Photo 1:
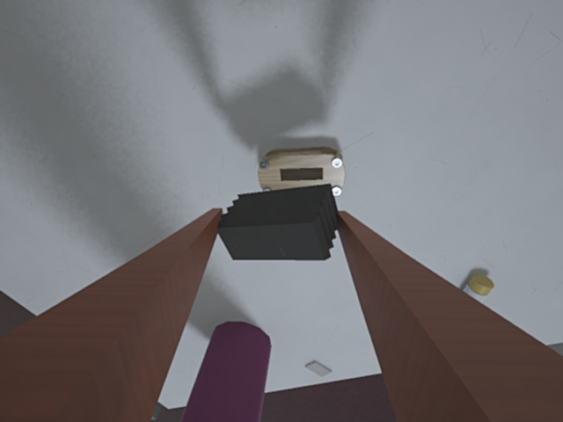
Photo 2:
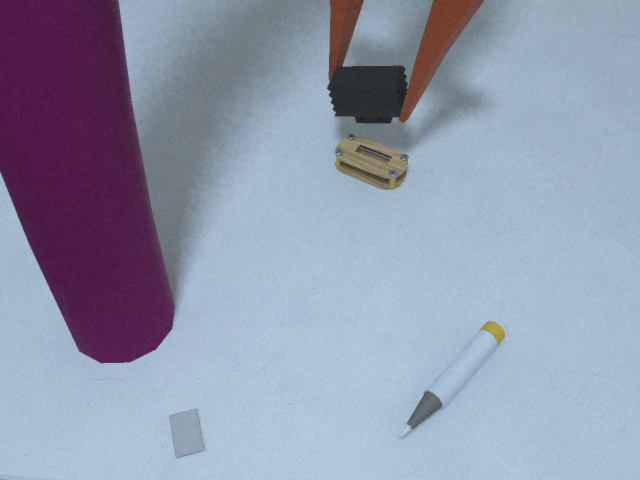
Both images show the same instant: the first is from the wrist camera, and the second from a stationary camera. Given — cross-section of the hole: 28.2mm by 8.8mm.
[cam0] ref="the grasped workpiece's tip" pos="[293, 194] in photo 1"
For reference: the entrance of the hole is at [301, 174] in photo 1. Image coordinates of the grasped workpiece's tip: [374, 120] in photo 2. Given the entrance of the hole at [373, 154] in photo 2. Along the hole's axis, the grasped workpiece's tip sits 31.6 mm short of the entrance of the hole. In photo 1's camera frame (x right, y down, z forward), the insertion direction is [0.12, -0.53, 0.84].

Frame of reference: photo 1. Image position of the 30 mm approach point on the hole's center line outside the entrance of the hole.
[298, 196]

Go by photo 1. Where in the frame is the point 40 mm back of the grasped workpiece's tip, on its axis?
[268, 242]

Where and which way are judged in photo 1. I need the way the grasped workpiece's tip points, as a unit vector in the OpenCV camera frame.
[0.32, -0.58, 0.74]

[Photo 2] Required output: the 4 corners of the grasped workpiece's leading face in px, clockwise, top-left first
[359, 116], [392, 117], [390, 123], [357, 123]

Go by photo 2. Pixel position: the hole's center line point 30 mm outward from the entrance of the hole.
[376, 124]

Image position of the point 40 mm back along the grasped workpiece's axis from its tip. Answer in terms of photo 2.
[365, 76]

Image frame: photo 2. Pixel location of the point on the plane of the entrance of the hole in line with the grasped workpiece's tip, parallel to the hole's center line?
[372, 151]

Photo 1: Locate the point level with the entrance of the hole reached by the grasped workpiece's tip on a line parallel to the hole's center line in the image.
[297, 171]

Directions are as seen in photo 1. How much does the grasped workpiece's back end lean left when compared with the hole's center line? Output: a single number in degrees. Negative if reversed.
11

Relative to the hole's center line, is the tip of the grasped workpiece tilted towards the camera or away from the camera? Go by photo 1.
Towards

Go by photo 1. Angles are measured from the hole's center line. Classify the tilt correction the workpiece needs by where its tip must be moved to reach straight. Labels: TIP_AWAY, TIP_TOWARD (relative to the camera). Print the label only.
TIP_AWAY

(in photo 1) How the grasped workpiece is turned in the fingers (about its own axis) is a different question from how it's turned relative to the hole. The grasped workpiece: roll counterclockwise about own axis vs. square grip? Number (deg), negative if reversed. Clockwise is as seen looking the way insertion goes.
21

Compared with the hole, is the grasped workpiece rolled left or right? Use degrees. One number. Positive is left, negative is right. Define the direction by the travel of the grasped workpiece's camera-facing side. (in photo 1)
13

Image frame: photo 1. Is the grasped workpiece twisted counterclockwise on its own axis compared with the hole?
Yes

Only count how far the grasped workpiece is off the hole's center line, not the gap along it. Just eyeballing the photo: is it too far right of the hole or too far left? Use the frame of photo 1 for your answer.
It's too far left.

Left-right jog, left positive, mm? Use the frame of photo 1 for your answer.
-2.8 mm

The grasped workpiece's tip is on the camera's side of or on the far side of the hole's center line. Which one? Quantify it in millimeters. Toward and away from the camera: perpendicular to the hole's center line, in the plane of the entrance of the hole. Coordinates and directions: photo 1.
Camera's side, 1.8 mm

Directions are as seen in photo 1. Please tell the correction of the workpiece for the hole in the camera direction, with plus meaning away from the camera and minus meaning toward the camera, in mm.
+1.8 mm
